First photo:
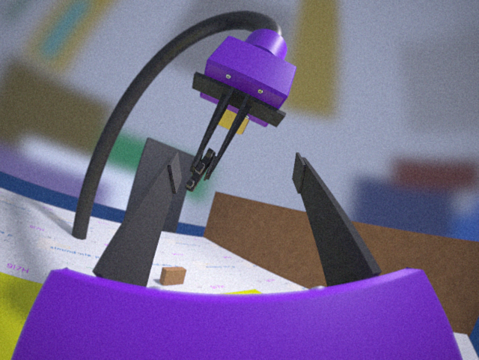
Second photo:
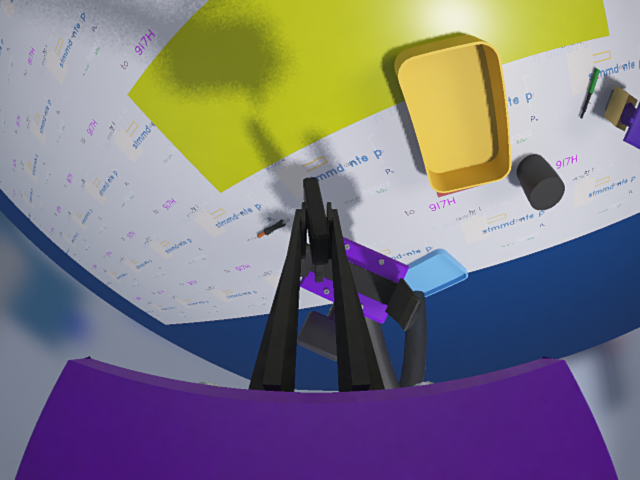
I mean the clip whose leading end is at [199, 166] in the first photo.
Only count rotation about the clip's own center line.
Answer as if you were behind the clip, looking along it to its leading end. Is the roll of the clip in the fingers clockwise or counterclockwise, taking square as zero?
Counterclockwise

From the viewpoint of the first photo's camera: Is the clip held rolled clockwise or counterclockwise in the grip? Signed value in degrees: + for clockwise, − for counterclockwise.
7

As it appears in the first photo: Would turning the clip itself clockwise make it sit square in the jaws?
No
